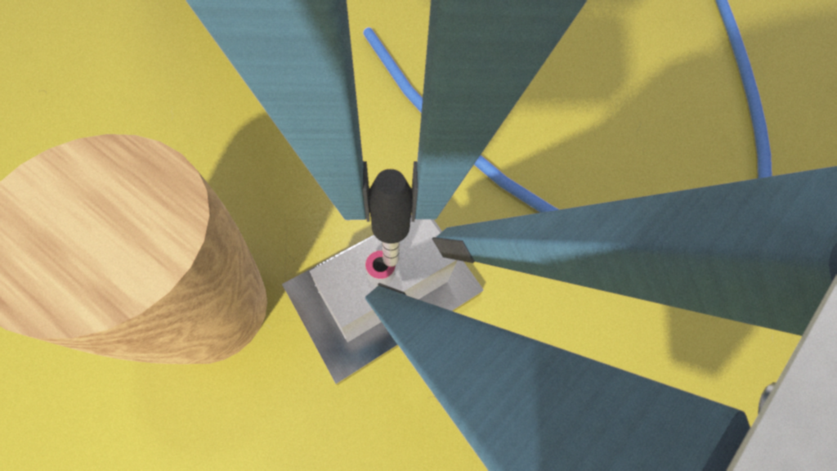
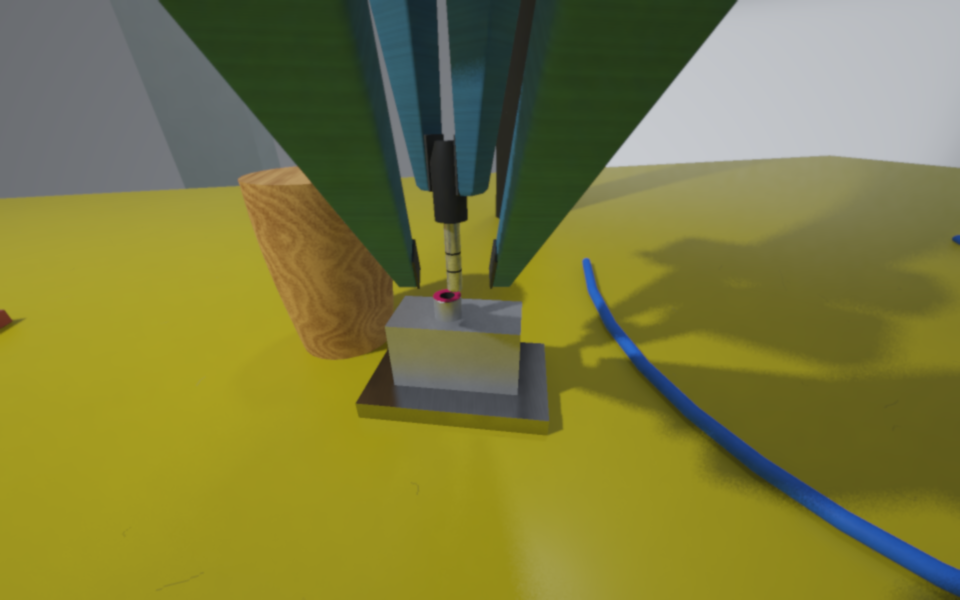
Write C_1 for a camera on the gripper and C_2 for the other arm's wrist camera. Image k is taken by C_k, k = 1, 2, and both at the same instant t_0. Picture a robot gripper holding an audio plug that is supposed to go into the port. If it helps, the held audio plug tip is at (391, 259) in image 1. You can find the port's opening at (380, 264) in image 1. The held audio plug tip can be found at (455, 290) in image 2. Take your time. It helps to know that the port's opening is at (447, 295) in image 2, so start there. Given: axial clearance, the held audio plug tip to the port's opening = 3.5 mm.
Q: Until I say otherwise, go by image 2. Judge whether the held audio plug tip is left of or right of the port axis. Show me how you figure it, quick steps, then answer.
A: Leading end at (455, 290), port at (447, 295)
Gap along the axis ≈ 3.5 mm
Pushed straight in, it lands at (455, 297)
Its miss has a component of 8.3 px right
Scale that way ≈ 2.32 px/mm
Offset = 8.3 / 2.32 = 3.6 mm
Answer: Right
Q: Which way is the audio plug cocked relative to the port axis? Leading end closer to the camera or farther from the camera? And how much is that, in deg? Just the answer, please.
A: 2° closer
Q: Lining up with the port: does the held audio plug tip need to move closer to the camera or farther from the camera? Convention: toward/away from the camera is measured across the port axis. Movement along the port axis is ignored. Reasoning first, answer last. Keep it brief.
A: Image 2: leading end at (455, 290), port at (447, 295)
Image 1: leading end at (391, 259), port at (380, 264)
Let g be the gap along the axis, d the offset away from image 2's camera, and s the offset to the right in image 2
s ≈ 3.6 mm
In image 2 it looks 2.0 mm out along the axis: 0.89 g + 0.46 d - 0.01 s = 2.0
In image 1 it looks 4.2 mm across the axis (right is positive): -0.69 d + 0.72 s = 4.2
Solving: g = 3.5 mm, d = -2.3 mm
Answer: Farther
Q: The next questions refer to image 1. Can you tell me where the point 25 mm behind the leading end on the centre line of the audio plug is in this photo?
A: (390, 232)
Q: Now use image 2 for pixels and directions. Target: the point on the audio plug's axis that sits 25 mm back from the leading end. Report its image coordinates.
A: (452, 232)
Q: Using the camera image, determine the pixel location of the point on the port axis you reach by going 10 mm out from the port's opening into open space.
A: (445, 274)
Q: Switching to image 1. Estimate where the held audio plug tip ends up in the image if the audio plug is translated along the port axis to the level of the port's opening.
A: (390, 262)
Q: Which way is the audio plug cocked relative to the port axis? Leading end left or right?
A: Right
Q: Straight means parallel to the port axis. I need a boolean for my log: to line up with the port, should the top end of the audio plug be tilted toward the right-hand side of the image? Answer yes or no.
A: yes
